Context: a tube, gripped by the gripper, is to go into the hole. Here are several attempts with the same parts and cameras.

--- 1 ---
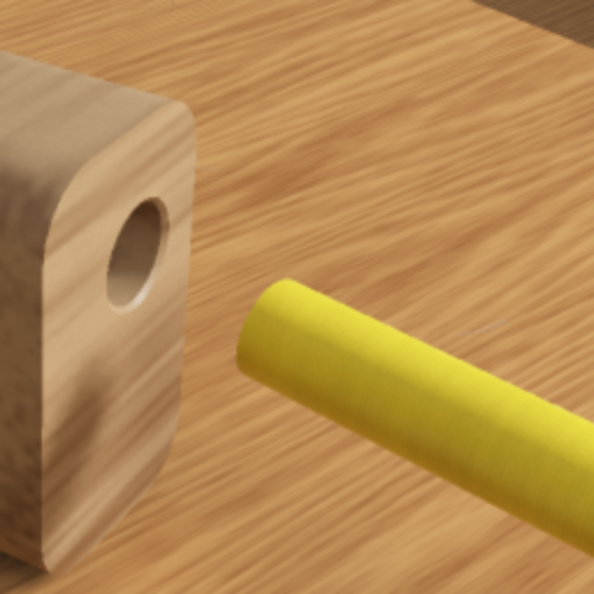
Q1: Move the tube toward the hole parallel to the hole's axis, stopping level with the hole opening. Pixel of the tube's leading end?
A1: (140, 284)

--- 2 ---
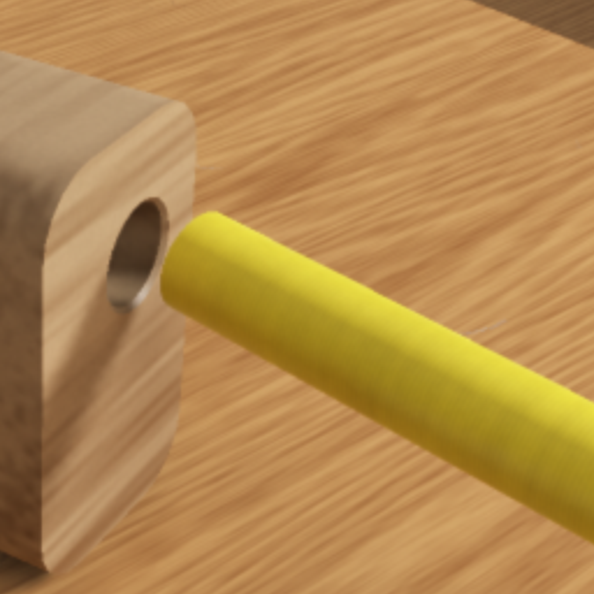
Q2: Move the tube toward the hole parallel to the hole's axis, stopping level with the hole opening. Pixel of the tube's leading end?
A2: (142, 243)

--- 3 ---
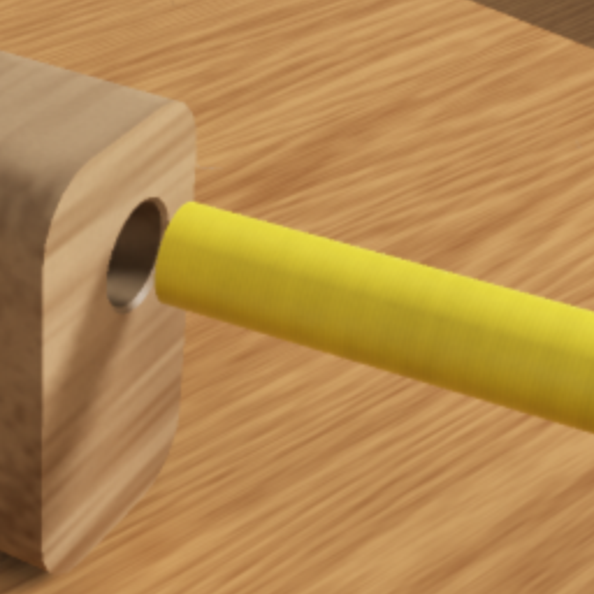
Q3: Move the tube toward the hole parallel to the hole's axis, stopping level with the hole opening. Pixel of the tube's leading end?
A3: (138, 240)

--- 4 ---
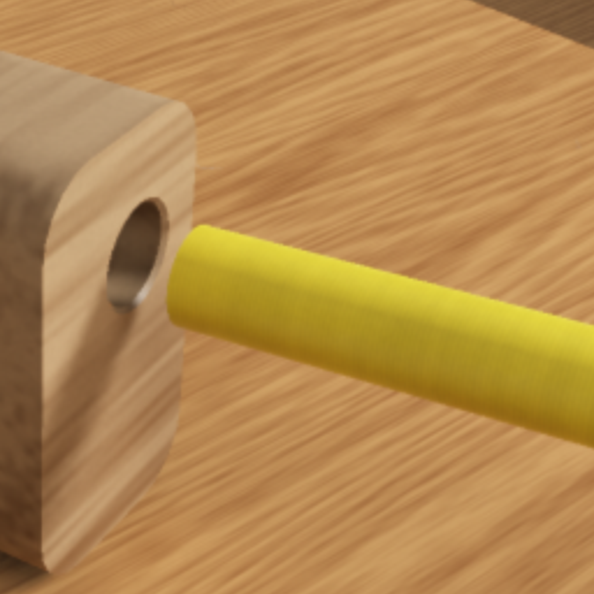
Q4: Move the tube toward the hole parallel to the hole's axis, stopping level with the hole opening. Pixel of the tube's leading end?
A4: (138, 258)

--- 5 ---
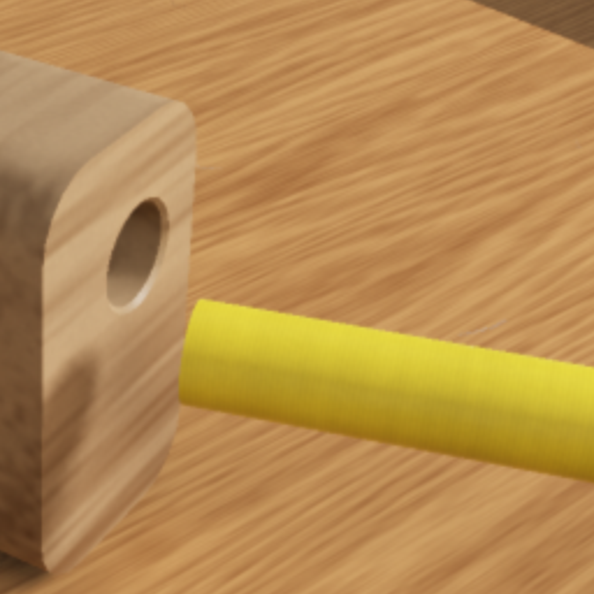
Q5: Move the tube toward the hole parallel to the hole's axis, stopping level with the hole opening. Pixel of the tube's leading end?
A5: (104, 320)

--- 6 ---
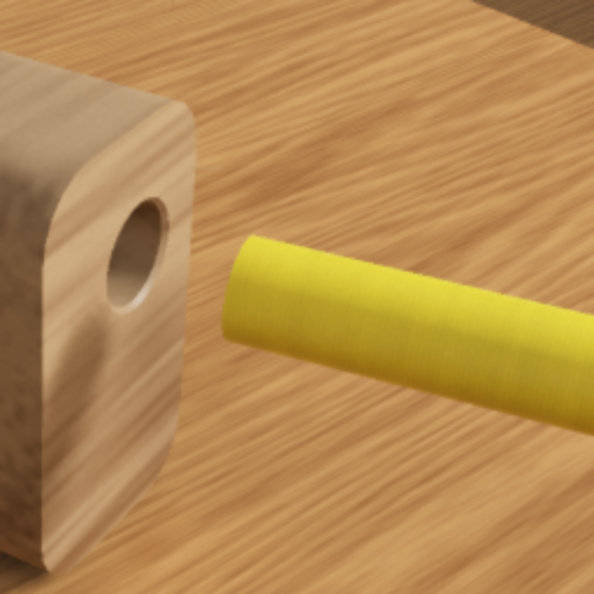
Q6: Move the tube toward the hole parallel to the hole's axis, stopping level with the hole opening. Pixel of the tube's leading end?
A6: (129, 251)

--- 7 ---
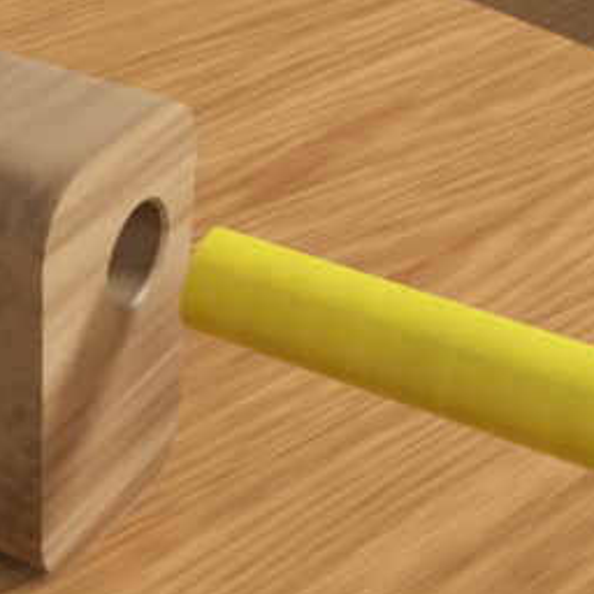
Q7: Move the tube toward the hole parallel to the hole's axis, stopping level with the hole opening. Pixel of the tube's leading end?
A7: (138, 255)

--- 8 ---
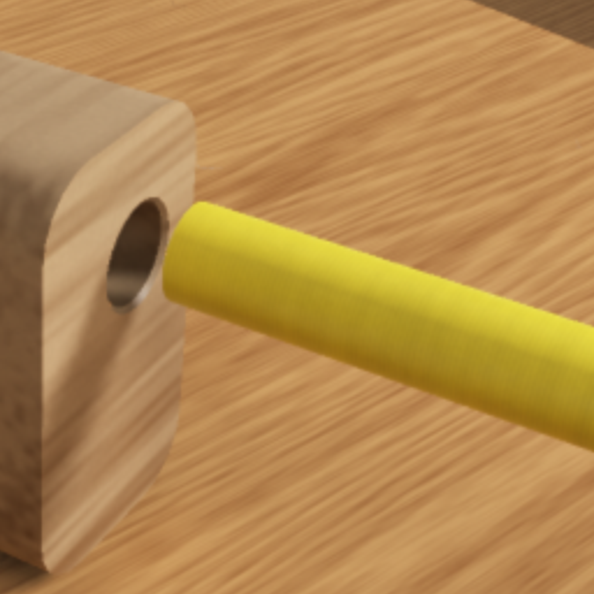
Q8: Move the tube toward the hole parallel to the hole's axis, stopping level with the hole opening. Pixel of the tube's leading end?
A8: (144, 237)
